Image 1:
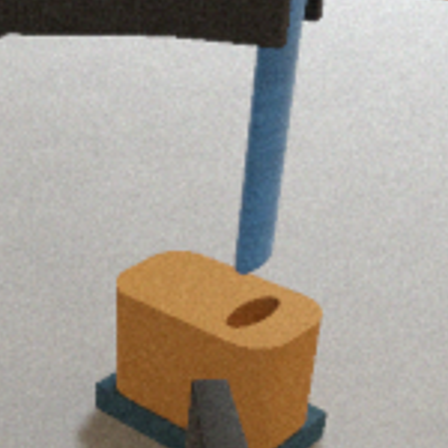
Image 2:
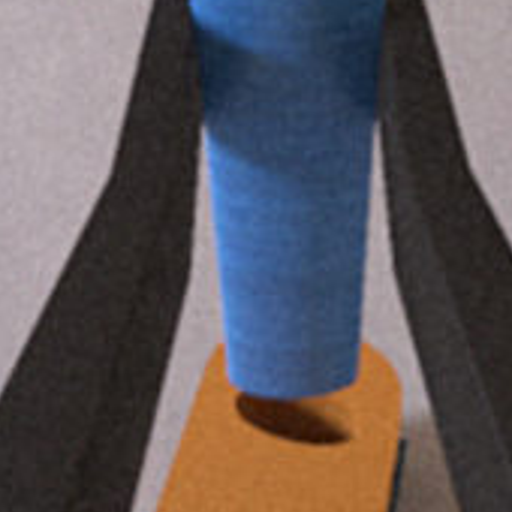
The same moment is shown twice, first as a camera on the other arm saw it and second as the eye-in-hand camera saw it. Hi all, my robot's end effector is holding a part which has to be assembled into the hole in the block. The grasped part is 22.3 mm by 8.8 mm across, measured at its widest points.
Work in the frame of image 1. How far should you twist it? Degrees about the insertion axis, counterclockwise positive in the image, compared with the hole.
-15

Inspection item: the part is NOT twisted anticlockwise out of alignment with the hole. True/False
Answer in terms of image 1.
False

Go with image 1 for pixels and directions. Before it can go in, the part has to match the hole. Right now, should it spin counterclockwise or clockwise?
clockwise

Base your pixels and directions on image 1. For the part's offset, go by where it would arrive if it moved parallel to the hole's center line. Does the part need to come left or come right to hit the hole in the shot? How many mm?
Right, 1.5 mm

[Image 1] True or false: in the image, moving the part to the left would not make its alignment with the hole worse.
False

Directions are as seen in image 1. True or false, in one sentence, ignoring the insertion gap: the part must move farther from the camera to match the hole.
False, it must not move farther from the camera.
